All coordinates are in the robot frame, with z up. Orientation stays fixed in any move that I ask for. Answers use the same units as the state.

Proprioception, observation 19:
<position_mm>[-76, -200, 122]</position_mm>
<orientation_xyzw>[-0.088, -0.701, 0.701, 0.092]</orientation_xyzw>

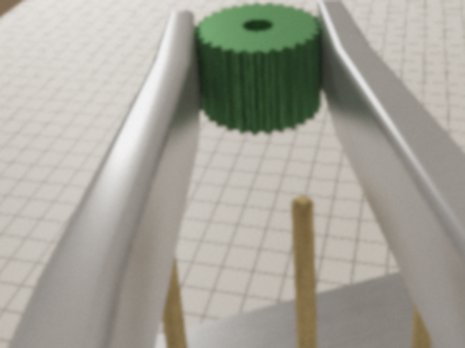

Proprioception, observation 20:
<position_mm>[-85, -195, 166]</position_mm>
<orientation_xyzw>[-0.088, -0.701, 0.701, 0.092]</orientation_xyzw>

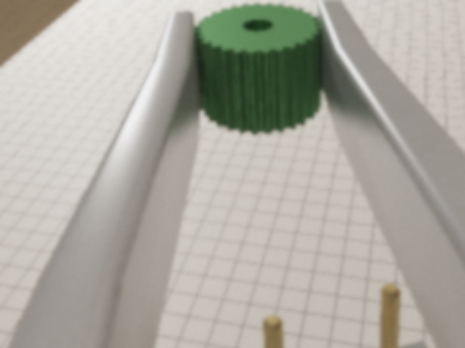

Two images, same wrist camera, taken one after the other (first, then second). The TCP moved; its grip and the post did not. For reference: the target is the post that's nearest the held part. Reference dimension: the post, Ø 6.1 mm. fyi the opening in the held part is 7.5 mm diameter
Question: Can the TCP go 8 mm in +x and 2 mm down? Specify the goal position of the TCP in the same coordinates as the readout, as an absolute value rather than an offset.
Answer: [-77, -195, 164]
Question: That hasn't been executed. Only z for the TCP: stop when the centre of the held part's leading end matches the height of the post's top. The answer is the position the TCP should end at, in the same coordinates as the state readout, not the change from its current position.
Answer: [-85, -195, 94]
